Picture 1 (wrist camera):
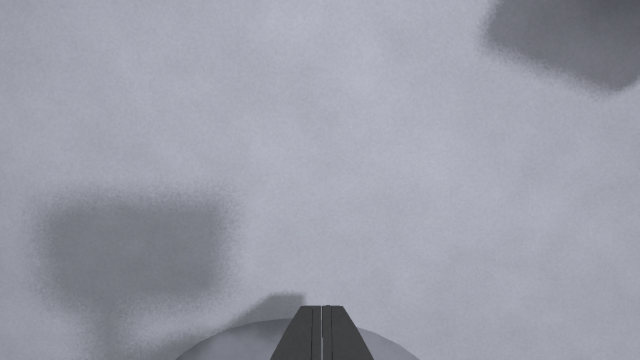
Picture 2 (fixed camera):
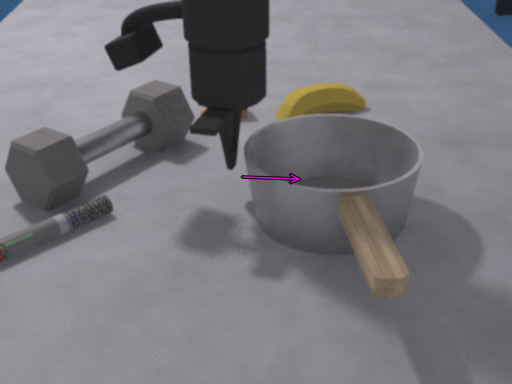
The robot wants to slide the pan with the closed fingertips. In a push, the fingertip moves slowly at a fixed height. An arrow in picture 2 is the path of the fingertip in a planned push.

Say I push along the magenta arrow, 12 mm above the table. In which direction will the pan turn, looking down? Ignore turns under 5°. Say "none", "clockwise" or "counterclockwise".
clockwise

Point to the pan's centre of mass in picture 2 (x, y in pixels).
(332, 193)
